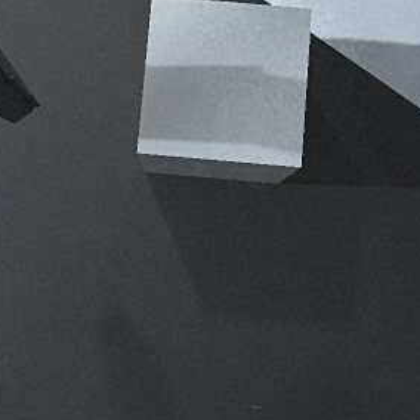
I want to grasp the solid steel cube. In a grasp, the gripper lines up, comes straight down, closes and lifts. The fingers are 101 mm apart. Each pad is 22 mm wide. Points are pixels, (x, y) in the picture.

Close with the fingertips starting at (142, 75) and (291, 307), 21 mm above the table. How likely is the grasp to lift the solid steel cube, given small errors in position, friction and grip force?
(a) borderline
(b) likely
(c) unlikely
c
